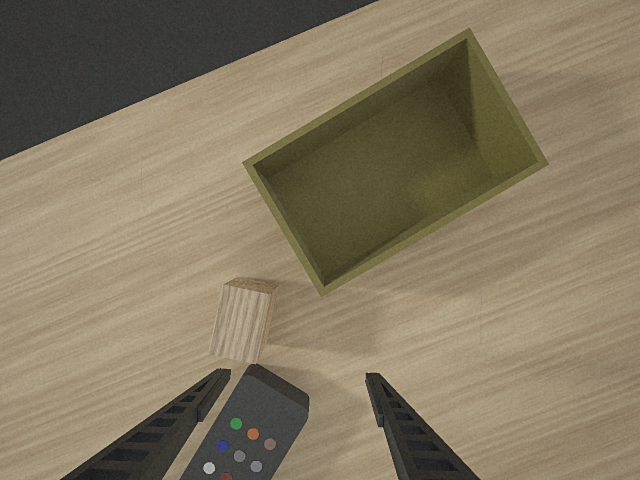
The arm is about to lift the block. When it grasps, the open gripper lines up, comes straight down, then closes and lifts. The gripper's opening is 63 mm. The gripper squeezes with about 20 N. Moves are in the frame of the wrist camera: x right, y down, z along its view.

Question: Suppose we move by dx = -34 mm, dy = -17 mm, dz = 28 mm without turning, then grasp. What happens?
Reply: The fingers miss it, and close on air.

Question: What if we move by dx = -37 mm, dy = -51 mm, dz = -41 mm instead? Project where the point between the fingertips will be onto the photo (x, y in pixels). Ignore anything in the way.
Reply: (182, 276)

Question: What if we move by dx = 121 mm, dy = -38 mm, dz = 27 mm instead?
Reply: (521, 286)

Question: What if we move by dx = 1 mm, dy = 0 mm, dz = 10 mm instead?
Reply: (302, 367)

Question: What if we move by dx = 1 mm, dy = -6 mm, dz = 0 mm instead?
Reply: (299, 361)

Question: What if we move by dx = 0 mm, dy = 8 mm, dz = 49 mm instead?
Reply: (303, 356)

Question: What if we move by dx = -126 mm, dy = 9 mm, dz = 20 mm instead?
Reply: (60, 378)

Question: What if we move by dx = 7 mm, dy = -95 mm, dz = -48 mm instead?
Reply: (309, 143)

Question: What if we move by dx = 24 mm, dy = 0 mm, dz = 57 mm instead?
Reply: (341, 339)
